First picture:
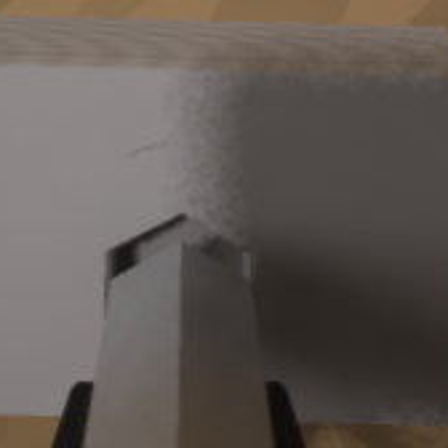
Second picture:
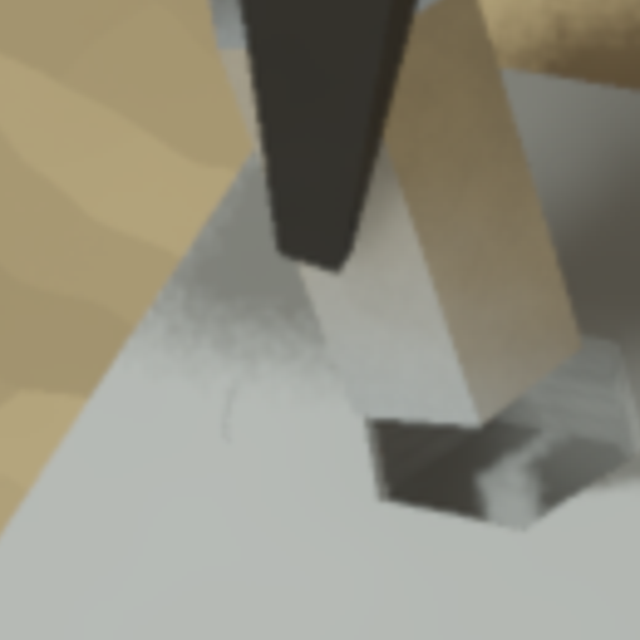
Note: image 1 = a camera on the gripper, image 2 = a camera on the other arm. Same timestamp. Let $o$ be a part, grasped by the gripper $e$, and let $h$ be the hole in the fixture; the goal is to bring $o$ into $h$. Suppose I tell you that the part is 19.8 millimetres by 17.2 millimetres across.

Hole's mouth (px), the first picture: [179, 294]
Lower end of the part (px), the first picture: [181, 321]
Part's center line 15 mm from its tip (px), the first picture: [179, 410]
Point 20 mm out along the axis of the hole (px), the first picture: [179, 425]
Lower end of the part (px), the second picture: [458, 338]
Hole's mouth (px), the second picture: [501, 419]
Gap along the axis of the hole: 8 mm
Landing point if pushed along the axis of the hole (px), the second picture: [470, 412]
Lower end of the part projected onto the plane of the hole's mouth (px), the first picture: [181, 276]
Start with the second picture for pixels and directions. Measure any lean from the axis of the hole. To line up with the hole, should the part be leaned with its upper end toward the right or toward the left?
Its upper end should be leaned toward the right.
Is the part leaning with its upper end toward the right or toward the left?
Its upper end is leaning toward the left.
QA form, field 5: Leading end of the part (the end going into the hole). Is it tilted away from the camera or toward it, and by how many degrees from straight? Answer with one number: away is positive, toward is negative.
-3°
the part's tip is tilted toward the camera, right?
yes
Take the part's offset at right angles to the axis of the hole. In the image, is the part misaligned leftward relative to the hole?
Yes
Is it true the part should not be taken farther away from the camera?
Yes
